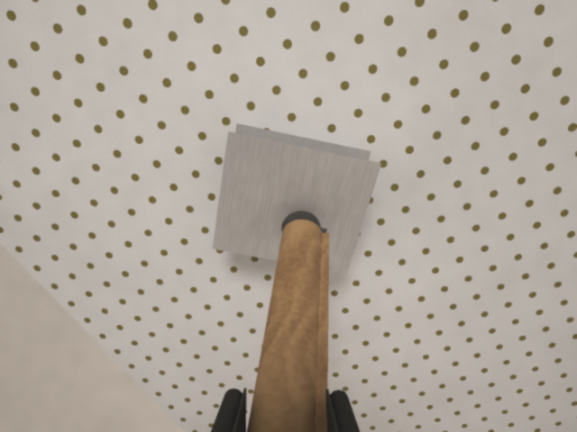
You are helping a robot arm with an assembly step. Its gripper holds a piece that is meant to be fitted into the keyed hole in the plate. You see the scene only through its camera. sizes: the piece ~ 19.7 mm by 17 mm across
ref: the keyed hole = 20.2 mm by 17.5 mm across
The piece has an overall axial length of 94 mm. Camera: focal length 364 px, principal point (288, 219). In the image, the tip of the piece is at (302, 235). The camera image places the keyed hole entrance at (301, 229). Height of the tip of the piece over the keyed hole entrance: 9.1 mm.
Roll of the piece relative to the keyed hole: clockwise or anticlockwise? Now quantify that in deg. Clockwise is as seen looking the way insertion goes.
anticlockwise, 10.8°
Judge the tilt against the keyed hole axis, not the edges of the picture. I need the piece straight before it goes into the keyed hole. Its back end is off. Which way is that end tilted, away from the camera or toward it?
Away from the camera.
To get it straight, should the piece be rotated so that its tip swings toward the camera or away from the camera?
Away from the camera
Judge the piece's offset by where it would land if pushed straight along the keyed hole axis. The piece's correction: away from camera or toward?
Away from the camera.
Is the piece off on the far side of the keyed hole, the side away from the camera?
No
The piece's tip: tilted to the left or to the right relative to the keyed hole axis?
right
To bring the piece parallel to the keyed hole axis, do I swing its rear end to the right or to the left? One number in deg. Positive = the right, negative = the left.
+4.8
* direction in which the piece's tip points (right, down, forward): [0.10, -0.59, 0.80]
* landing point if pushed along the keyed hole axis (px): (302, 226)
